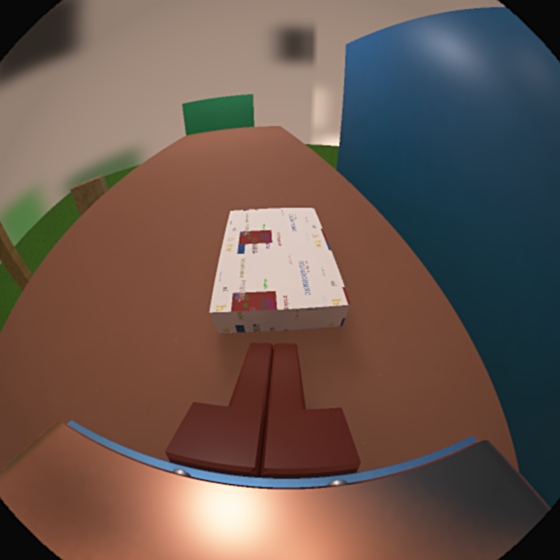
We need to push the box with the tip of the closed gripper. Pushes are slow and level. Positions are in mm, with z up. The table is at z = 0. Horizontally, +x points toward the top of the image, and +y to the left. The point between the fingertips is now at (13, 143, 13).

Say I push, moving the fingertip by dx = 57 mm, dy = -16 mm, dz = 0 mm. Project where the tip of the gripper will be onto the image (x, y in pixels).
(297, 285)

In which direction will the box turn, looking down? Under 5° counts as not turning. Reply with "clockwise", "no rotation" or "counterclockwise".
counterclockwise

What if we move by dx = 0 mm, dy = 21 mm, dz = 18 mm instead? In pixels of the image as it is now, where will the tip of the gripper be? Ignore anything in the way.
(231, 345)

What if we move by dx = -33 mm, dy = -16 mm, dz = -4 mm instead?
(304, 419)

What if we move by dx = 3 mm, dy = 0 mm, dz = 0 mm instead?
(273, 356)

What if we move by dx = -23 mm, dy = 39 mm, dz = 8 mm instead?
(194, 390)

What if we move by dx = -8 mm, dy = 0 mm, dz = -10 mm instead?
(273, 379)

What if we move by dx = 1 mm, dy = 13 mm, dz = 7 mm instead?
(249, 353)
